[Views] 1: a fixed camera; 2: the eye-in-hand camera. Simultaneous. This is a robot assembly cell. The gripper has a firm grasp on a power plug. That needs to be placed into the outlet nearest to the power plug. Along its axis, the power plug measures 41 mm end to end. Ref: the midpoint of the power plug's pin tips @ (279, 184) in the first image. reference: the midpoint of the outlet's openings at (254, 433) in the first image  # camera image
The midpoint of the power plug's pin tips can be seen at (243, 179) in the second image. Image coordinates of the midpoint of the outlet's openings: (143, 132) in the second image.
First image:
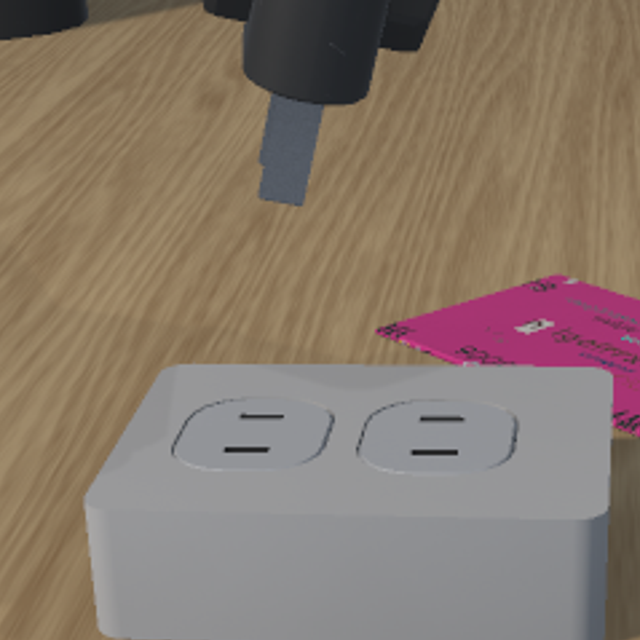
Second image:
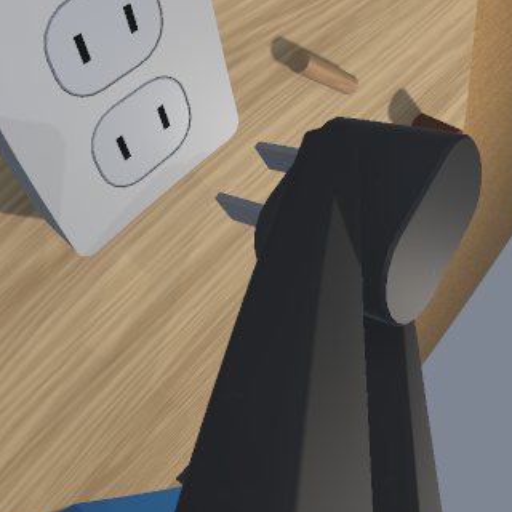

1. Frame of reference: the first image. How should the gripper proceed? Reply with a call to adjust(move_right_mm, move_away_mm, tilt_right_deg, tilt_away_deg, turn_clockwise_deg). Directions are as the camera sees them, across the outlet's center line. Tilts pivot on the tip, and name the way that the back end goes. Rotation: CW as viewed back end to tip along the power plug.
adjust(-5.9, 0.1, -14, 7, 10)
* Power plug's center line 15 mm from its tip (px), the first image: (300, 80)
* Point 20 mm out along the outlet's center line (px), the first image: (245, 304)
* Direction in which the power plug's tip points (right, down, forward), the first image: [-0.19, 0.80, 0.56]
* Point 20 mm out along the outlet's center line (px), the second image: (196, 163)
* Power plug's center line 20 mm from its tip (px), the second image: (325, 199)
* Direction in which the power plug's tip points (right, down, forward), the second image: [-0.80, -0.22, 0.55]
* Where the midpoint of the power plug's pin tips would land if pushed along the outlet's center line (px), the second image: (133, 116)
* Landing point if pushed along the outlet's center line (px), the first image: (293, 430)
